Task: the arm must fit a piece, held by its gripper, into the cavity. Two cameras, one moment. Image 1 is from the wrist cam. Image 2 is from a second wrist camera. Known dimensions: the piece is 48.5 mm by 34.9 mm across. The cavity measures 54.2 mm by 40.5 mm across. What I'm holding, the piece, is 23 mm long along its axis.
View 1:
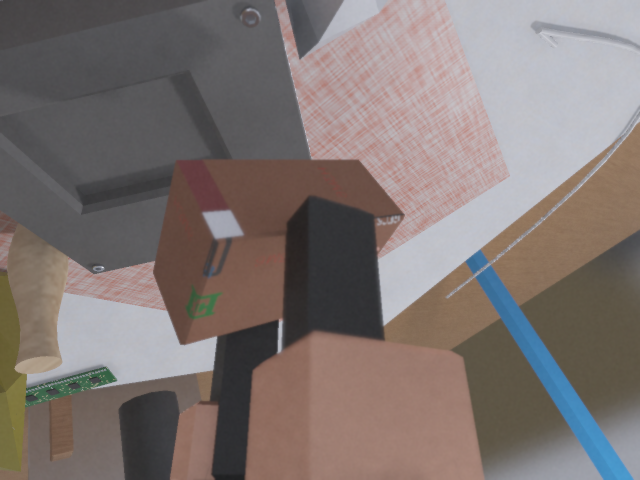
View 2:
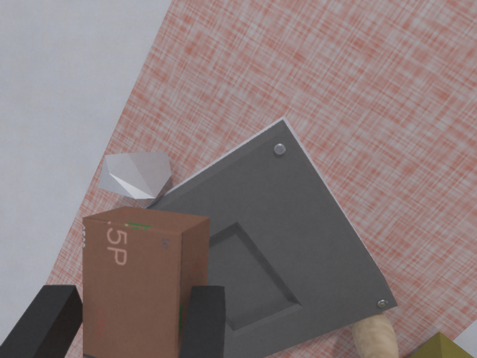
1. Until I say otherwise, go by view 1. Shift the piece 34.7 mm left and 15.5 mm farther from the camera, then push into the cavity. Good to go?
No. Swing the piece's rear end 18.1° left and 7.9° farther from the camera, pivoting on its leading end. Twist it 35.0° counterclockwise, as seen from its rear end. Then make that move, and slide it straight in.
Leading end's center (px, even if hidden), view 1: [258, 212]
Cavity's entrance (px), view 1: [126, 154]
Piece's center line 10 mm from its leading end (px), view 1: [274, 240]
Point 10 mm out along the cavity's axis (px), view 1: [123, 179]
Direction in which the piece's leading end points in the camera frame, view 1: [-0.48, -0.73, 0.49]
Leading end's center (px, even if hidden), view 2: [164, 274]
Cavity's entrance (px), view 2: [234, 285]
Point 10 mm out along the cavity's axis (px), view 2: [232, 299]
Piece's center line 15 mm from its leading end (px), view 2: [141, 291]
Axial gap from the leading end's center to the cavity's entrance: 31.8 mm
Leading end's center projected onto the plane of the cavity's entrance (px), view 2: [187, 229]
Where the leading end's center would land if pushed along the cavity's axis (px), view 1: [248, 124]
